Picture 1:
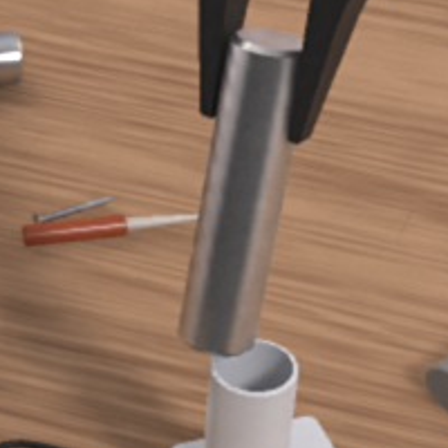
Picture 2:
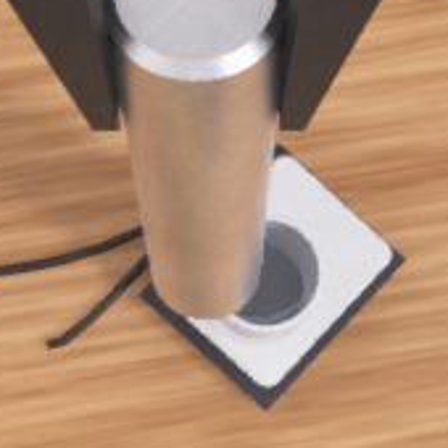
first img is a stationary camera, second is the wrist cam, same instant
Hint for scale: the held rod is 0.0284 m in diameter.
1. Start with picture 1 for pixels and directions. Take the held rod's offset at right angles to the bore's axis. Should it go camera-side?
Yes.
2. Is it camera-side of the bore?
No.
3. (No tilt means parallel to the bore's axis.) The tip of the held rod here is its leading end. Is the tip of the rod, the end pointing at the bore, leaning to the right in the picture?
No
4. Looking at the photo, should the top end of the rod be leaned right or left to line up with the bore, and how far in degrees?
Left, 6°
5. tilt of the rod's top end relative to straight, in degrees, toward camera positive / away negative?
-15°
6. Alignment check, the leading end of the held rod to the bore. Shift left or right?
Right
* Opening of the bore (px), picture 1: (254, 366)
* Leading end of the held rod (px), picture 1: (215, 341)
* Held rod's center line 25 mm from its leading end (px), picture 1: (227, 278)
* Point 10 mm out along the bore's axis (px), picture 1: (256, 344)
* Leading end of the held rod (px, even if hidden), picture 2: (206, 271)
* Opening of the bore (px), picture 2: (266, 272)
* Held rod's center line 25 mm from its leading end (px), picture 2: (204, 232)
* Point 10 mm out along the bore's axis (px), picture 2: (268, 268)
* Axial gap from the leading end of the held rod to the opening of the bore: 4.9 mm
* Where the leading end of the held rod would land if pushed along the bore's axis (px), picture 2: (206, 273)
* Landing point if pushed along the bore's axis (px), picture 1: (214, 352)
